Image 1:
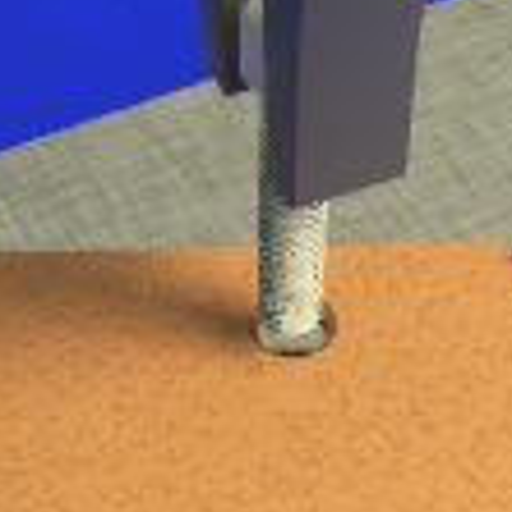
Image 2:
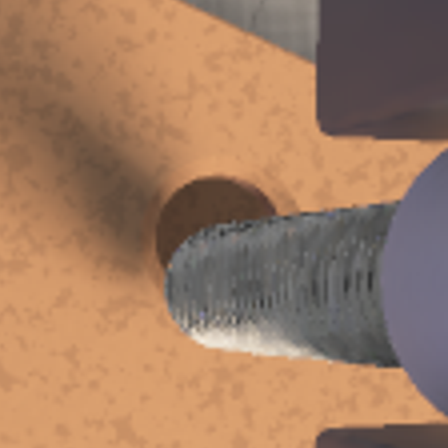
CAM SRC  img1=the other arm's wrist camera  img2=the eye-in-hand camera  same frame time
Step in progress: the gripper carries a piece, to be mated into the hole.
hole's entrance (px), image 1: [292, 324]
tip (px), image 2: [222, 286]
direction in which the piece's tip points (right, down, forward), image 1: [-0.07, 0.69, 0.72]
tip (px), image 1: [289, 314]
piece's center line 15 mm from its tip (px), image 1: [291, 248]
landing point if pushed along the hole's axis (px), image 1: [290, 346]
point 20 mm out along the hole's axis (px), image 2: [293, 231]
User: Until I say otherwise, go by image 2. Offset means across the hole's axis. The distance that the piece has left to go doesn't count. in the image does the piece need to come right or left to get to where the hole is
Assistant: right
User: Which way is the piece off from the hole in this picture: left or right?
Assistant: left
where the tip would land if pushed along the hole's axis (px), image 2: [199, 286]
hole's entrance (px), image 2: [224, 238]
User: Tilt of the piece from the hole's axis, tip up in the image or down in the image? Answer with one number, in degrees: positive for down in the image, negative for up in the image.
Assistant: 0
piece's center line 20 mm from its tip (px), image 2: [310, 285]
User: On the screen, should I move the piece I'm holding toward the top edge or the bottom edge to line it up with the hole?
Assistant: top
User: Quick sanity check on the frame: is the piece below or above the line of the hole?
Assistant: Below
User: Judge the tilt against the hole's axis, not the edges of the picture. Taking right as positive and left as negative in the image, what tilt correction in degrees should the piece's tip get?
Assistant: 3°
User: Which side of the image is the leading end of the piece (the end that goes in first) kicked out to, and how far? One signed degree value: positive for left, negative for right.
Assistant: 3°
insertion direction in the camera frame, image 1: [-0.03, 0.68, 0.74]
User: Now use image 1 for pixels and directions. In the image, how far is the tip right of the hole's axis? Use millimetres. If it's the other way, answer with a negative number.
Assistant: -0.5
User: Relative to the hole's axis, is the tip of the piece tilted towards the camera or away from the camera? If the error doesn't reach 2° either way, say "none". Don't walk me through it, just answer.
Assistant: none
